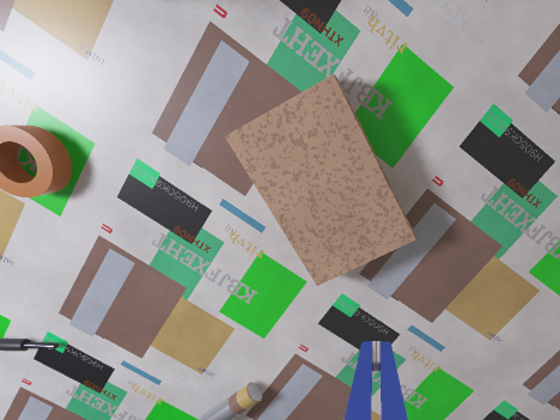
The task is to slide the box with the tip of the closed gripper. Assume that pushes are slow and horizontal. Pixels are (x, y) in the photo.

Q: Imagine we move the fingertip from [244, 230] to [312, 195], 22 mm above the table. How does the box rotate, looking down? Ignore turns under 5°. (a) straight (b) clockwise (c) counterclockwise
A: a

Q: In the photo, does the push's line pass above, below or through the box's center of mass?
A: Through it

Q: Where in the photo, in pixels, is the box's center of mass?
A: [327, 186]
